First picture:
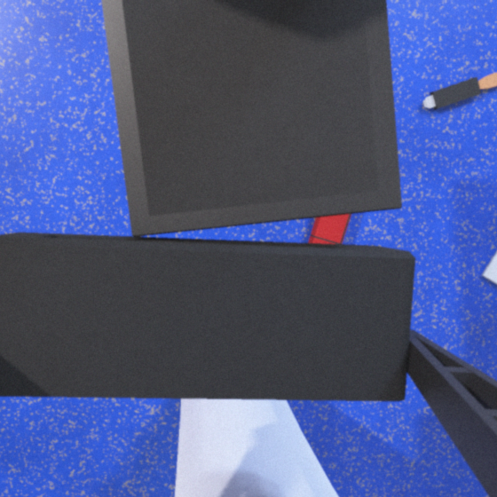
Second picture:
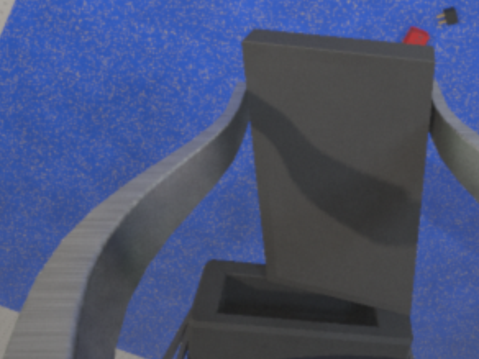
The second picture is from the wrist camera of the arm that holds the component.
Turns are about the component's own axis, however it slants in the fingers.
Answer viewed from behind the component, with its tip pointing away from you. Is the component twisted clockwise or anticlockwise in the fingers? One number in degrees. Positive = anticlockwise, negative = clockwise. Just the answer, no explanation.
-12

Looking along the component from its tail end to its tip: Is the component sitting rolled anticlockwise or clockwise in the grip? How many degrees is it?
Clockwise, 12 deg

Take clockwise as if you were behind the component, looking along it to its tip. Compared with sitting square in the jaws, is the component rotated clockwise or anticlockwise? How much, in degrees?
Clockwise, 12 deg

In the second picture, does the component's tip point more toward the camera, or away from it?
Away

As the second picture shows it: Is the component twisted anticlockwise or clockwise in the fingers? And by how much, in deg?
Clockwise, 12 deg
